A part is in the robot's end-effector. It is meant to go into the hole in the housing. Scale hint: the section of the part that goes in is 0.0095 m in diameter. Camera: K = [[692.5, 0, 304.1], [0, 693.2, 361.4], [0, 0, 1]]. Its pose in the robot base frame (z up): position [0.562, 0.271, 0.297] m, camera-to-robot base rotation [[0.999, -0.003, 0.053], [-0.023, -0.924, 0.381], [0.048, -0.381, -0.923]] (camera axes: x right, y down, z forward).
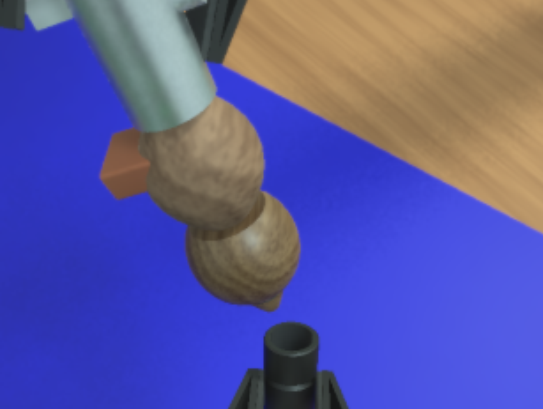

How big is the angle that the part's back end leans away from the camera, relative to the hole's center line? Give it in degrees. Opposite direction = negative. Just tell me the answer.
-9

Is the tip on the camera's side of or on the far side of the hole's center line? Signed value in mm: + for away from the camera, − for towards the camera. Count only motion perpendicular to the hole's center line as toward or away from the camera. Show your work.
Tip at (271, 305), hole at (291, 337)
Gap along the axis ≈ 12.2 mm
Pushed straight in, it lands at (271, 349)
Its miss has a component of 12.6 px towards the camera
Scale that way ≈ 2.71 px/mm
Offset = 12.6 / 2.71 = 4.6 mm
Answer: -4.6

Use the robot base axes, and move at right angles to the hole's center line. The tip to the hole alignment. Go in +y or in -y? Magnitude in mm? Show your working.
Move right ≈ 4.7 mm, along [1.00, -0.03, 0.01]
Move away from the camera ≈ 4.7 mm, along [0.03, 0.89, -0.46]
y: 4.7 × -0.03 + 4.7 × 0.89 = 4.0 mm
Answer: +y, 4.0 mm

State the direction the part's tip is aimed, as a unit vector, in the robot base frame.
[0.34, -0.31, -0.89]

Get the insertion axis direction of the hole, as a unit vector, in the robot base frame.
[-0.01, -0.46, -0.89]

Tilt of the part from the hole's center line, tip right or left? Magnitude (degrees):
Right, 20°

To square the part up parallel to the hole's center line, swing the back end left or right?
Right

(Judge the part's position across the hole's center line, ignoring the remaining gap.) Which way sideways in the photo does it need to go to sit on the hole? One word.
right

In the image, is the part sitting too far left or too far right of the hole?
Left
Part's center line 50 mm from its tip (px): (170, 97)
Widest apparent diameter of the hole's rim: 43 px
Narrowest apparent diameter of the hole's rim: 27 px
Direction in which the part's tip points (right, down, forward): [0.30, 0.63, 0.72]
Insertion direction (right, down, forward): [-0.04, 0.76, 0.64]
